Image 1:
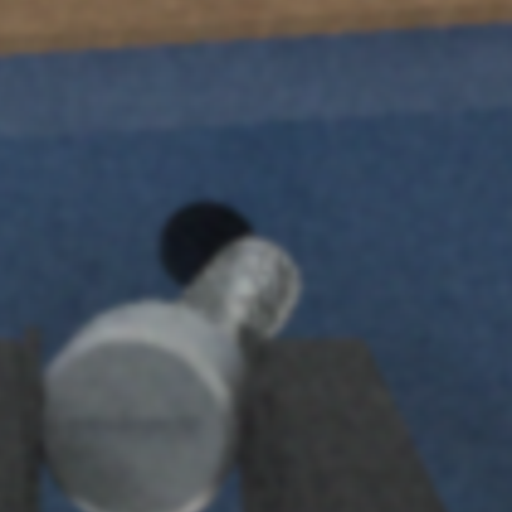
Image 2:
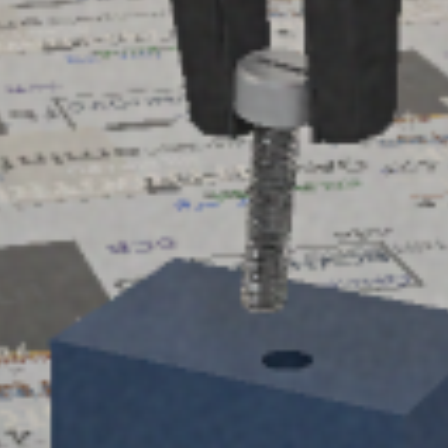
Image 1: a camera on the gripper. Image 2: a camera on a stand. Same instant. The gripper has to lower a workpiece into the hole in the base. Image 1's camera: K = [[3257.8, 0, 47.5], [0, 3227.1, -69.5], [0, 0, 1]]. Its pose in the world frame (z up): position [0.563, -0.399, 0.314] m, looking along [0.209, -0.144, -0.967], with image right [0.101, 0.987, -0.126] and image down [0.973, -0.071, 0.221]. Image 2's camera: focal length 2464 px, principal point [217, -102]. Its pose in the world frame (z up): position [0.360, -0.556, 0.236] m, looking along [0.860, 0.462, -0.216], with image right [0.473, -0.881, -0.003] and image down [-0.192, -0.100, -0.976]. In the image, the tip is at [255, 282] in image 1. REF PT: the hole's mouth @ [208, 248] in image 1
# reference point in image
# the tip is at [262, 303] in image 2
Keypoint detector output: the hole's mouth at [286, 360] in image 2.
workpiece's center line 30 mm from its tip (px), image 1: [149, 409]
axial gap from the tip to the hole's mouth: 0.71 cm
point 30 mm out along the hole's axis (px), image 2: [287, 140]
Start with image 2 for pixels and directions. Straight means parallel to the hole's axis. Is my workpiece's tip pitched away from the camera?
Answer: Yes.
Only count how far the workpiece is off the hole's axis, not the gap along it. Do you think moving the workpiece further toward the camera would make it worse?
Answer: No
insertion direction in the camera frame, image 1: [0.13, -0.22, 0.97]
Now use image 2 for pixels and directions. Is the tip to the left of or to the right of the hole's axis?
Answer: left
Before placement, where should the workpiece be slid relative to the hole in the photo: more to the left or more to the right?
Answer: It should be slid more to the right.
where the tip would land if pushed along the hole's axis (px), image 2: [262, 354]
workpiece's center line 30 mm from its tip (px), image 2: [278, 96]
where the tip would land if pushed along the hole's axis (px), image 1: [262, 248]
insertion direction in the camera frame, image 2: [0.00, 0.98, 0.22]
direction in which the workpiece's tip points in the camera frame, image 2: [-0.06, 0.93, 0.36]
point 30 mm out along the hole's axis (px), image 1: [167, 411]
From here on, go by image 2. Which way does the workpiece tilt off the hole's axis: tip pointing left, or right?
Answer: left
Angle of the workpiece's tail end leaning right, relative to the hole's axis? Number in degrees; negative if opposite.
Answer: 3.8
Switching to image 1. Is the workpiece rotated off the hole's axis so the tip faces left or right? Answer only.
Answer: right
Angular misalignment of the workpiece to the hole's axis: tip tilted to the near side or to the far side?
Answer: far side
